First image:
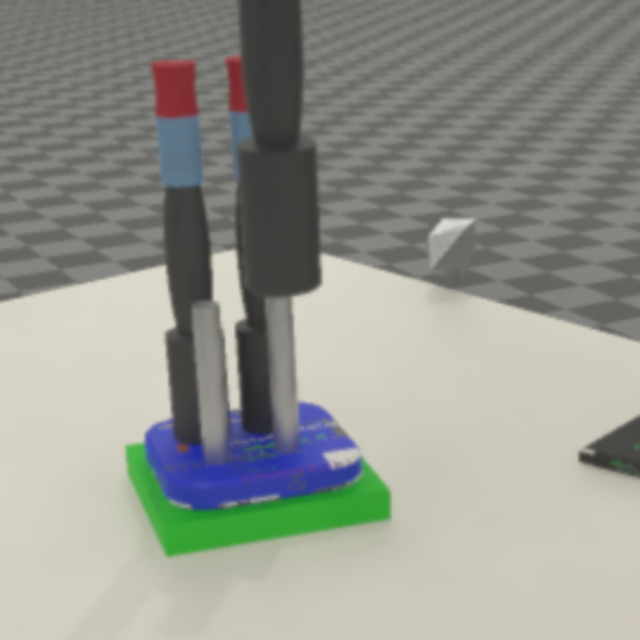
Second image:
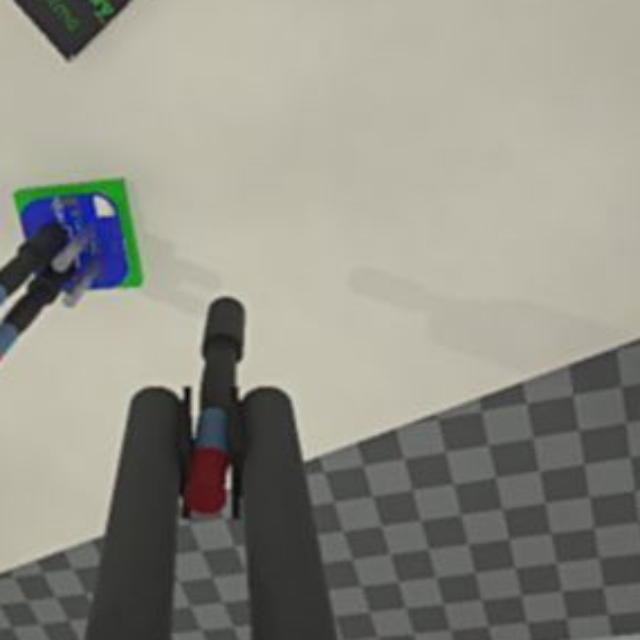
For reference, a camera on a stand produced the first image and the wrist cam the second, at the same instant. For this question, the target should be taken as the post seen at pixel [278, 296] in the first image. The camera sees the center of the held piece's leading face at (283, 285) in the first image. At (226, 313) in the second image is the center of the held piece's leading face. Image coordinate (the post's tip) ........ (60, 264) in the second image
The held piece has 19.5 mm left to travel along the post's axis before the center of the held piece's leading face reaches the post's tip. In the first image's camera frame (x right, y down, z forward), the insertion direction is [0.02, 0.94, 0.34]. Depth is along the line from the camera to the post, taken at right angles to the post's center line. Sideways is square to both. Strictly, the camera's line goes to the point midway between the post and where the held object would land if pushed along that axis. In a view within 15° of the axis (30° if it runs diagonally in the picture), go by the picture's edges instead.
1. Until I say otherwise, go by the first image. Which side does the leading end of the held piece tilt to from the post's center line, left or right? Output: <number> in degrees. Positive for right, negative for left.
0
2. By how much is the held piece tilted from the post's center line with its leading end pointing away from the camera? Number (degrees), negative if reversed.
3
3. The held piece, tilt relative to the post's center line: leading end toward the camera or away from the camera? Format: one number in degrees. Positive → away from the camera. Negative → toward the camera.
3
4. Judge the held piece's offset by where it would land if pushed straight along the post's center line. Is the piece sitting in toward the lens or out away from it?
in
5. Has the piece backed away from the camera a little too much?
No
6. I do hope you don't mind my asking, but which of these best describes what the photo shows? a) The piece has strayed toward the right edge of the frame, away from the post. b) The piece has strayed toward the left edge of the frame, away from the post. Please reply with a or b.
a
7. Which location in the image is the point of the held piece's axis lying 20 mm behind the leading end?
(277, 162)
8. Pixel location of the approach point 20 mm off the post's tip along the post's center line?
(272, 198)
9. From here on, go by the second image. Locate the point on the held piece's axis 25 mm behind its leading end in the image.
(221, 355)
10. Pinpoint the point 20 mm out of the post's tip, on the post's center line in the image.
(38, 288)
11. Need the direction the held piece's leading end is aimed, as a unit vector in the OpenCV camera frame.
[0.08, -0.36, 0.93]
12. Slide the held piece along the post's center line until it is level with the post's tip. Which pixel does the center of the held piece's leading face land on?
(232, 286)
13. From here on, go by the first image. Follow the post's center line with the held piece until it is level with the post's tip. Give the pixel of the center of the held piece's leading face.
(290, 400)
